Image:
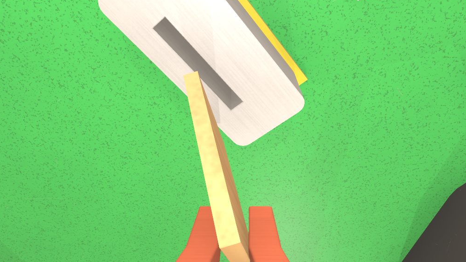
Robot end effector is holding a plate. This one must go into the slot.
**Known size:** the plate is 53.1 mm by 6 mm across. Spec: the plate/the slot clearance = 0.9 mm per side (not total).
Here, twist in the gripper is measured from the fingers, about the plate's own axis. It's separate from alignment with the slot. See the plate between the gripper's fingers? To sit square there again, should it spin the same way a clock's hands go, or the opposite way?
It should spin the same way as a clock's hands, by 7°.

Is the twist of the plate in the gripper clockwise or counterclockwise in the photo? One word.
counterclockwise

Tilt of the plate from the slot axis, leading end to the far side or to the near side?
near side

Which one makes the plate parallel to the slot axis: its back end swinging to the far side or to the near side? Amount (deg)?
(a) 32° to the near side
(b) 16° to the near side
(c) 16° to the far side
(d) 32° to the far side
b

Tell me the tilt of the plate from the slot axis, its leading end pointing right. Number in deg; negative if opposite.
-17

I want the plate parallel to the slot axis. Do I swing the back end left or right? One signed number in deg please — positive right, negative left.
-17

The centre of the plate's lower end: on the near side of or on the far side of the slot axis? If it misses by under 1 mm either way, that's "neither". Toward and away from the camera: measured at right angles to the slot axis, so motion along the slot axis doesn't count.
far side

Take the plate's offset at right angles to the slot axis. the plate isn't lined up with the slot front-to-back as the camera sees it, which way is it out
back, away from the camera

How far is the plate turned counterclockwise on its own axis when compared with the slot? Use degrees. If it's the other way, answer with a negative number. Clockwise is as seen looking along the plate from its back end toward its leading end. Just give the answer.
-27

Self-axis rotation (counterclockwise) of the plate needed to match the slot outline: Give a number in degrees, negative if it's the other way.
27
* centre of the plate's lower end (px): (206, 113)
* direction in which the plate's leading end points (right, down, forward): [-0.23, -0.77, 0.60]
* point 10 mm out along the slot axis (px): (198, 76)
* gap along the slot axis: 15.4 mm
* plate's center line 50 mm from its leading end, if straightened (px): (195, 187)
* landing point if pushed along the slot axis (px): (208, 97)
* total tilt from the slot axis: 23°
